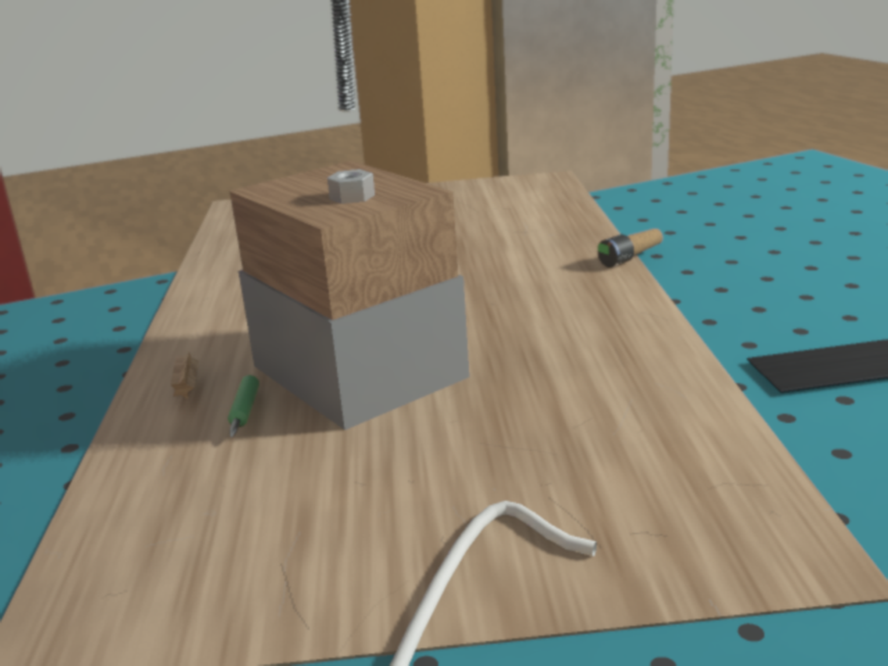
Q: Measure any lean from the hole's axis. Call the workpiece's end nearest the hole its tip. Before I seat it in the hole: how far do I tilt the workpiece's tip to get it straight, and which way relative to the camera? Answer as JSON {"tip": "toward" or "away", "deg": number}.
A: {"tip": "toward", "deg": 5.1}

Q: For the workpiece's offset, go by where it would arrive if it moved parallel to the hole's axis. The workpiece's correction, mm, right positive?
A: -2 mm

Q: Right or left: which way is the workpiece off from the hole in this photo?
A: It's off to the right.

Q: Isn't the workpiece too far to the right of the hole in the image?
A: Yes

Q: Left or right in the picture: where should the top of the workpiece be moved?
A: Left
